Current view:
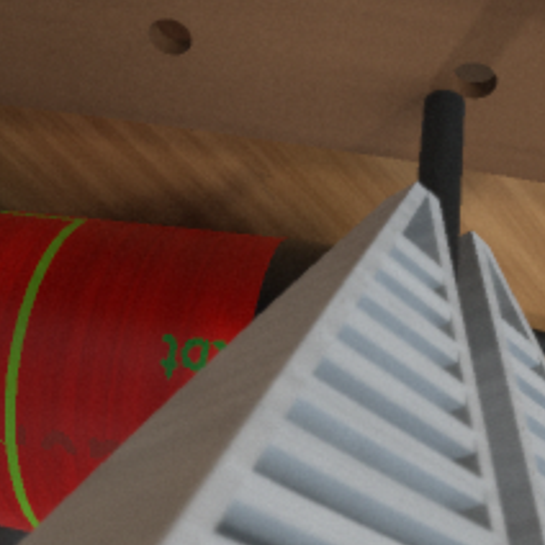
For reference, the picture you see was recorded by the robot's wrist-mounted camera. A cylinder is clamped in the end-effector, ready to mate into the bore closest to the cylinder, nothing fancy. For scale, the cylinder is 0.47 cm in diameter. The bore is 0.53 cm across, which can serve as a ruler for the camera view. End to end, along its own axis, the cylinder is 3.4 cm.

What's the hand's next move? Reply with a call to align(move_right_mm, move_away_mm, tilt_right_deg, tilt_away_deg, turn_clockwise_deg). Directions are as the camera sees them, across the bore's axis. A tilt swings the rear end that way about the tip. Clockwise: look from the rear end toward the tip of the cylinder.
align(3.1, -2.6, -1, -5, 0)
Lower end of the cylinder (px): [444, 103]
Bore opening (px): [473, 80]
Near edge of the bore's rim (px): [475, 62]
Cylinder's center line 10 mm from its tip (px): [440, 172]
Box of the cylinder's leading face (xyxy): [423, 89, 465, 117]
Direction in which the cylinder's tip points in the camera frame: [0.05, -0.83, 0.55]
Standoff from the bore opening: 1.4 mm
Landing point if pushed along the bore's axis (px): [445, 96]
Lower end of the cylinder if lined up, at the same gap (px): [473, 88]
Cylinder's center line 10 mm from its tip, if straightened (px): [438, 166]
